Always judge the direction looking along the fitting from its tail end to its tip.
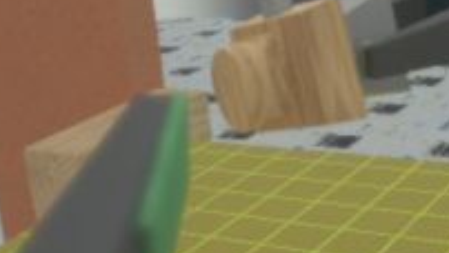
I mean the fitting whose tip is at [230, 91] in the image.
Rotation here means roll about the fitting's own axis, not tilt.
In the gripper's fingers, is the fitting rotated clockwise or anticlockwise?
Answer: Clockwise

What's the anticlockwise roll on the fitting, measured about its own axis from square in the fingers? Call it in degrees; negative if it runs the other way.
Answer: -13
